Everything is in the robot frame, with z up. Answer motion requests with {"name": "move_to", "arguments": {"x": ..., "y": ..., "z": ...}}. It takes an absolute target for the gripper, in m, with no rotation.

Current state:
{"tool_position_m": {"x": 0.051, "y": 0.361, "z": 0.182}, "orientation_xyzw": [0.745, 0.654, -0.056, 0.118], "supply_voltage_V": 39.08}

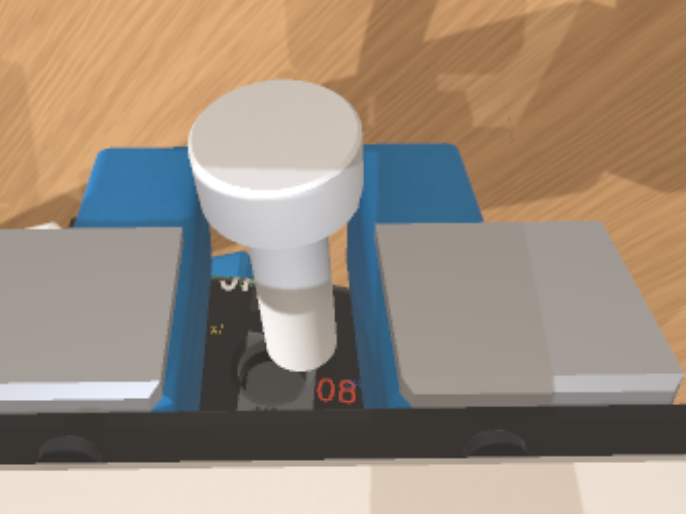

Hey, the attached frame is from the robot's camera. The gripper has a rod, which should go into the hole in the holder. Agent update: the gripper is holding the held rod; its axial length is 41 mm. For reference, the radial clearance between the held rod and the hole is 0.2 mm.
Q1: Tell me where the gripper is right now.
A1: {"x": 0.051, "y": 0.361, "z": 0.182}
